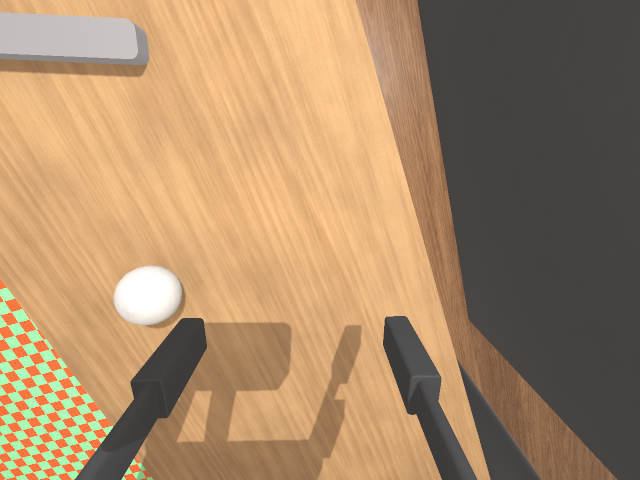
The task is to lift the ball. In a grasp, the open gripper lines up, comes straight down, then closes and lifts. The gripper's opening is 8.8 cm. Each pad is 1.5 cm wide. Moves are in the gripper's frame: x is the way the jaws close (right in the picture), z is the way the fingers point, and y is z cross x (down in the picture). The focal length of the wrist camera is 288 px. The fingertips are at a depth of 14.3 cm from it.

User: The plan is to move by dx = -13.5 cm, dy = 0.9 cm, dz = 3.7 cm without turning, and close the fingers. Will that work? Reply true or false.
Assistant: false

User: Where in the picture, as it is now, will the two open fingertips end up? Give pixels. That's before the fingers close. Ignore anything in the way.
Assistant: (8, 313) and (152, 311)

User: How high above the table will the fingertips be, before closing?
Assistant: 2.1 cm

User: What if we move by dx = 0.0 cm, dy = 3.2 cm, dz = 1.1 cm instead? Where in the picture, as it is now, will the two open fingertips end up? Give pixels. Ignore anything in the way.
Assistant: (219, 370) and (375, 368)

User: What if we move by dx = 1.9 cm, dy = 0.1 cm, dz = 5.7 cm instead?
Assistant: (263, 285) and (391, 284)
